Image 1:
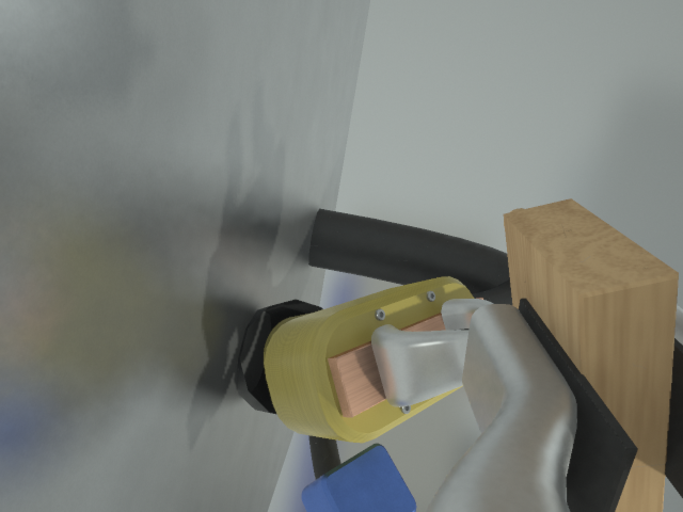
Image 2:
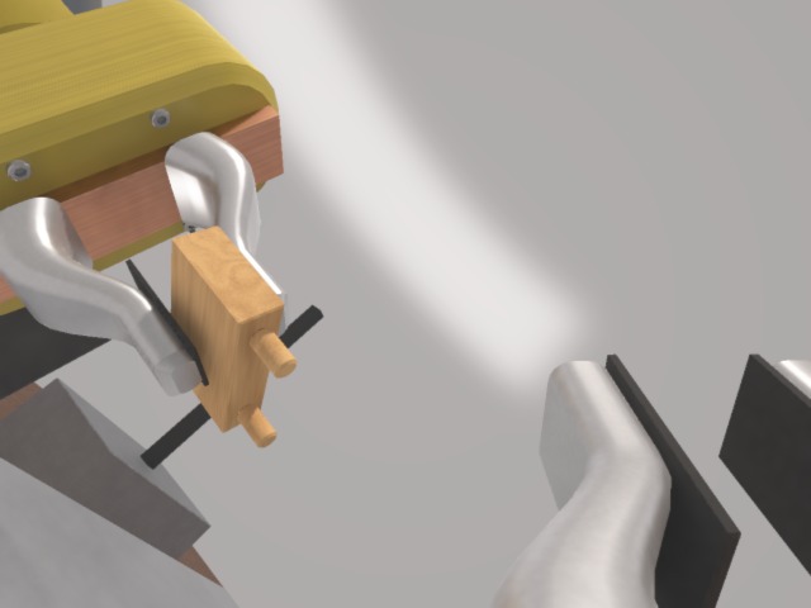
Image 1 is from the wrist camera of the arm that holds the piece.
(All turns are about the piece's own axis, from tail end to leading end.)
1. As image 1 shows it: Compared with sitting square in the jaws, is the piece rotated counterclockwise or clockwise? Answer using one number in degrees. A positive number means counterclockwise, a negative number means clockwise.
14
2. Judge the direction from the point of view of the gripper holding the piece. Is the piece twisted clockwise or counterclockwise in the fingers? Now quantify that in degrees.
counterclockwise, 14°
